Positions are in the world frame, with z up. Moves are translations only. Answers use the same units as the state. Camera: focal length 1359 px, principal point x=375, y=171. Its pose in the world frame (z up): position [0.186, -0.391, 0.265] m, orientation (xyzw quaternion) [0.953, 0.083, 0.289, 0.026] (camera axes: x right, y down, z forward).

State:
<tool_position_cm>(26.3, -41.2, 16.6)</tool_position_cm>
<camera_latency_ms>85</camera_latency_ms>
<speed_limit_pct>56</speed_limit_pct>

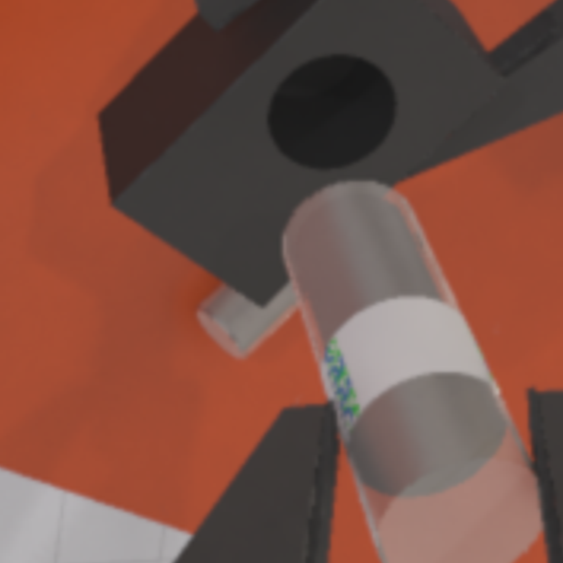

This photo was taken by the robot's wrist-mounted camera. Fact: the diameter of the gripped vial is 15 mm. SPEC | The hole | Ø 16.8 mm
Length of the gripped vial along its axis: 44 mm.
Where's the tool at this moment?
(26.3, -41.2, 16.6)
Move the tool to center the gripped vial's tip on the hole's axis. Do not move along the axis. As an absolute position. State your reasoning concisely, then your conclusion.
Now at (26.3, -41.2, 16.6)
Move by (0.4, 0.1, 0.1)
x: 26.3 + 0.4 = 26.7
y: -41.2 + 0.1 = -41.1
z: 16.6 + 0.1 = 16.7
Answer: (26.7, -41.1, 16.7)
